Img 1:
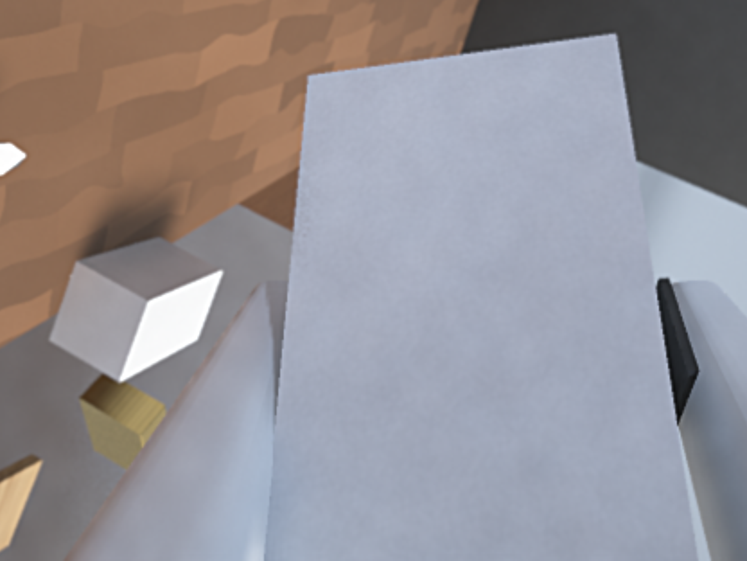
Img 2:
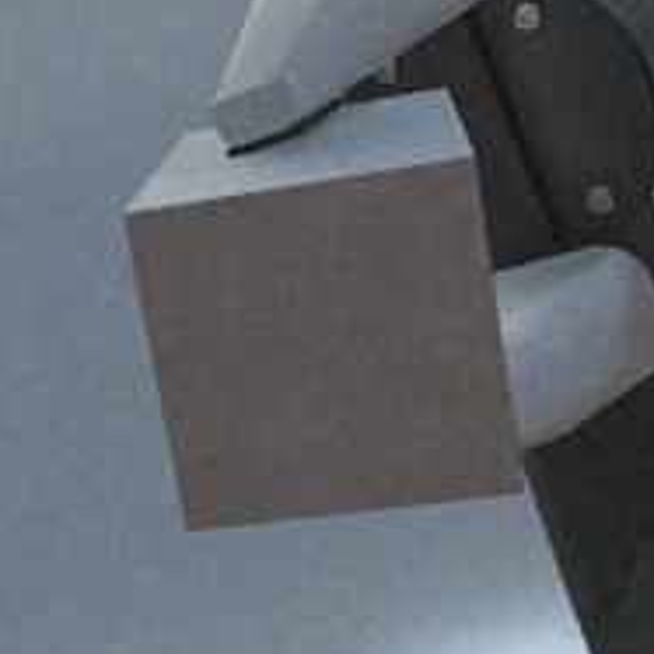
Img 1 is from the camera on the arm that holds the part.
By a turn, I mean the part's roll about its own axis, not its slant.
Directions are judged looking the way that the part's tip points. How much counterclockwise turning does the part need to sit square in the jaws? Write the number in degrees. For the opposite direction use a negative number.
-13
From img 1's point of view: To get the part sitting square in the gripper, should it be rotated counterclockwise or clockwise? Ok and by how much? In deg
Clockwise, 13°
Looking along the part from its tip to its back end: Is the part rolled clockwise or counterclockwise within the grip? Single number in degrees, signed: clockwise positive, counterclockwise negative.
+13
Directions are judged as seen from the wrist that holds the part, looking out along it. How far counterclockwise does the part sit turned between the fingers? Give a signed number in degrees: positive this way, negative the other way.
+13
